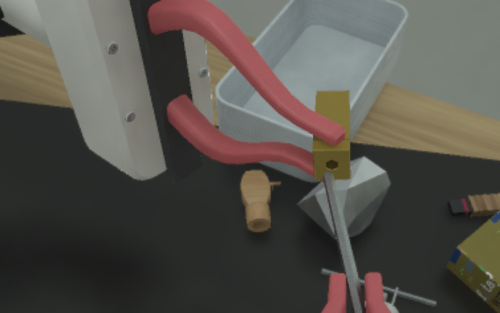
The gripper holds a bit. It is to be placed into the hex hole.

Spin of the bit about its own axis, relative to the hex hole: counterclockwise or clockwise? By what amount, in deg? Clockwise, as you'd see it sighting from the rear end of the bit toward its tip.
Can't tell exactly from this view: somewhere between 17° clockwise and 20° counterclockwise. A closer look or another angle would help.
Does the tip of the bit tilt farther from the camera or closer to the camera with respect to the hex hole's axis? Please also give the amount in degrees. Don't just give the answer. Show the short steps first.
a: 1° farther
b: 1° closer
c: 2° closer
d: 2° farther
If it were straight, the bit would be seen about 40° from end-on
It's seen about 39° from end-on
Its rear end leans 40 - 39 = 1° closer to the camera, so its tip points farther from the camera
Answer: a
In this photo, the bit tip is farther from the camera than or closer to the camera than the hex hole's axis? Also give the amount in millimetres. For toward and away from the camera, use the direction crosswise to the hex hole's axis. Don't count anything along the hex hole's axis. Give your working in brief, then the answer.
Tip at [327, 175], hex hole at [331, 165]
Gap along the axis ≈ 6.6 mm
Pushed straight in, it lands at [328, 164]
Its miss has a component of 1.0 px closer to the camera
Scale that way ≈ 2.07 px/mm
Offset = 1.0 / 2.07 = 0.5 mm
Answer: 0.5 mm closer
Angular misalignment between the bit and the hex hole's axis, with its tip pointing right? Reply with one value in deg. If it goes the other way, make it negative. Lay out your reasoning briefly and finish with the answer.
Tip at [327, 175]
50 mm back along its center line: [351, 277]
If it were straight, that would be at [324, 281]
The difference has a component of 27.3 px right
At about 3.27 px/mm, that's 27.3 / 3.27 = 8.3 mm
Its rear end leans asin(8.3 / 50) = 10° that way, so its tip points left
Answer: -10
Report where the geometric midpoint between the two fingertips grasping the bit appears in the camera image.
[355, 281]
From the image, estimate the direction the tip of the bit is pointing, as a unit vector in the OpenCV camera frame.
[-0.16, -0.69, 0.71]
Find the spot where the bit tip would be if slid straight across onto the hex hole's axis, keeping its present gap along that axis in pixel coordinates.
[331, 176]
